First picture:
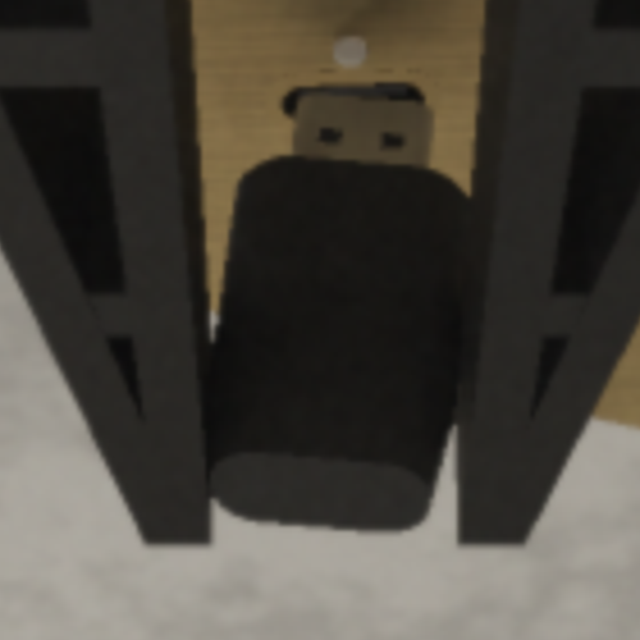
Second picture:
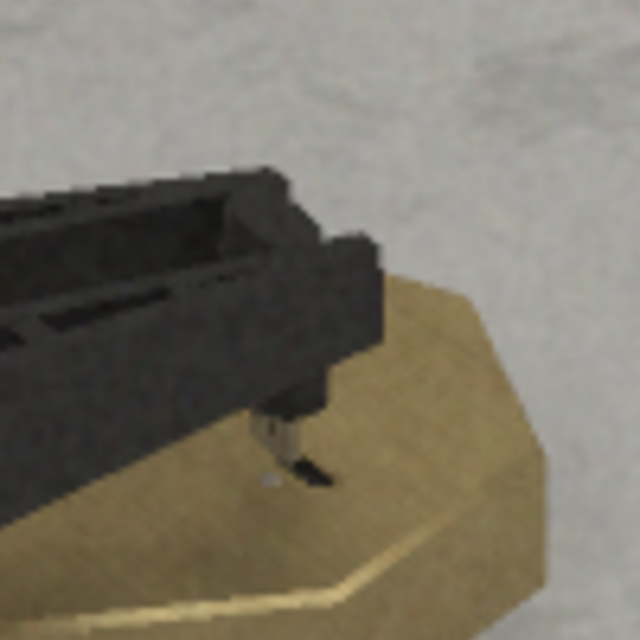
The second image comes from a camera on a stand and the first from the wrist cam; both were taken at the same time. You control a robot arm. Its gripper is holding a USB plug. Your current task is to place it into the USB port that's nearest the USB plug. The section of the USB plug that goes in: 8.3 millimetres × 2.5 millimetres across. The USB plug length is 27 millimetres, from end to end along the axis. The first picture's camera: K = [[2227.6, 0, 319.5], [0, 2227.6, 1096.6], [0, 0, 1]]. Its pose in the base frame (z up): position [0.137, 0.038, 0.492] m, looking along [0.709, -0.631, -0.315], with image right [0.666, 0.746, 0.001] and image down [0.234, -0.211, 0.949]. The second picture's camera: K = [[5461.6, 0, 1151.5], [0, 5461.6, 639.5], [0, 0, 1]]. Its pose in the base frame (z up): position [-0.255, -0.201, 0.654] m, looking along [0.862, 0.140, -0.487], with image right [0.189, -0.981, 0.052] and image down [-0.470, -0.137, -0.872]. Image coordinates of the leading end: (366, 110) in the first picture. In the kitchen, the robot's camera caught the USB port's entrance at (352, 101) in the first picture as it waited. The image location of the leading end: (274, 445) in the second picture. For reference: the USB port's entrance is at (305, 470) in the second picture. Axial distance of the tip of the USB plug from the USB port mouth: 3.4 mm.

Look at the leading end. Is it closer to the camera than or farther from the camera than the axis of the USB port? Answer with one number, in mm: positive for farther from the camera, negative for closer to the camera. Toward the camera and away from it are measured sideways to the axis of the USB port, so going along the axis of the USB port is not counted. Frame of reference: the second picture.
-0.8
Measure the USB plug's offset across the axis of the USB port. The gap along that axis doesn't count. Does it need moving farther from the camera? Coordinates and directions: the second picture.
Yes.
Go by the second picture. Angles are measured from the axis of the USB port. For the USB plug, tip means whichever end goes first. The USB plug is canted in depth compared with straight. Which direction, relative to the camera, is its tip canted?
Away from the camera
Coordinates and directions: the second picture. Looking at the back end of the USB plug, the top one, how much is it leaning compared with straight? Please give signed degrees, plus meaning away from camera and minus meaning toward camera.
-6°
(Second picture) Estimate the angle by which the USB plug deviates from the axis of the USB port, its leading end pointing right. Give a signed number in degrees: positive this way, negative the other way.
-1
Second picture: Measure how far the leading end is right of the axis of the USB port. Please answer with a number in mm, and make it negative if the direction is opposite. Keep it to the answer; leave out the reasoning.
-3.0
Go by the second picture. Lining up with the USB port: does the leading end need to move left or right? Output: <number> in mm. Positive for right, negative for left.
3.0
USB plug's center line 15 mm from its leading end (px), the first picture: (341, 315)
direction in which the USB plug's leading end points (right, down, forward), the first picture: [0.10, -0.93, 0.34]
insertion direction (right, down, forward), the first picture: [0.00, -0.95, 0.31]
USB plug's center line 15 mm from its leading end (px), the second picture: (274, 320)
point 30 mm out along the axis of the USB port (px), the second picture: (298, 204)
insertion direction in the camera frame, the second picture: [-0.05, 0.87, 0.49]
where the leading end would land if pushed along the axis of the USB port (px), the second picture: (275, 474)
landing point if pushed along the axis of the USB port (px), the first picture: (365, 64)
